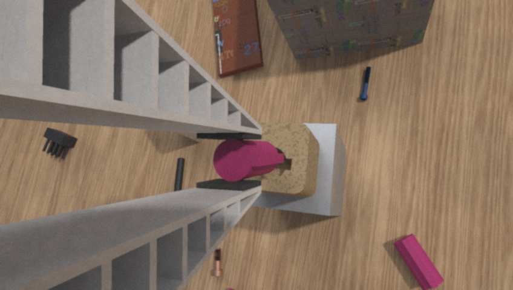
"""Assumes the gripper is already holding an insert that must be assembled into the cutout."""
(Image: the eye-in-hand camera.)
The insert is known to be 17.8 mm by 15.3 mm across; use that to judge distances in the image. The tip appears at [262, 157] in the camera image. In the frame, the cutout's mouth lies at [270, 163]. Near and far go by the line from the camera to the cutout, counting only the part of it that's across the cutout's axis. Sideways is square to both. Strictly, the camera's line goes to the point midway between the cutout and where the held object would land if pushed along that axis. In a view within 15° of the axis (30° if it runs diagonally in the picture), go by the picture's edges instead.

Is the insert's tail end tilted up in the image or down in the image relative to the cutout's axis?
down

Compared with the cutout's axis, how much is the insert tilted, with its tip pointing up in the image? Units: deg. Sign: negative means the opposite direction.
11

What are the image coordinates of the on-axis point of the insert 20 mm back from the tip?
[245, 159]

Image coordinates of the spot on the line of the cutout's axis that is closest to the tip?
[260, 157]

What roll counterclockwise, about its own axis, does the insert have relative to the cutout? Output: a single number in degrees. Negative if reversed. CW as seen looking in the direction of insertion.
2

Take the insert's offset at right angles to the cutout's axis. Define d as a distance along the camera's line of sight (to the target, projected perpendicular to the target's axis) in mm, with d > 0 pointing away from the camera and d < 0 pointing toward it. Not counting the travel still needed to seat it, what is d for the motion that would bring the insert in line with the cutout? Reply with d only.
1

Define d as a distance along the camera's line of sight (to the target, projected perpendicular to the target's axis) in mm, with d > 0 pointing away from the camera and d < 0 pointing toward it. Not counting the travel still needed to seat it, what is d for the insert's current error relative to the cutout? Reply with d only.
-1

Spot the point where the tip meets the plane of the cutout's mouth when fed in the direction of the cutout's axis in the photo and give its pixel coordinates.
[272, 162]

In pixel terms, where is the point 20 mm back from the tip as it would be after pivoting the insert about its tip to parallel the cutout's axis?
[246, 148]
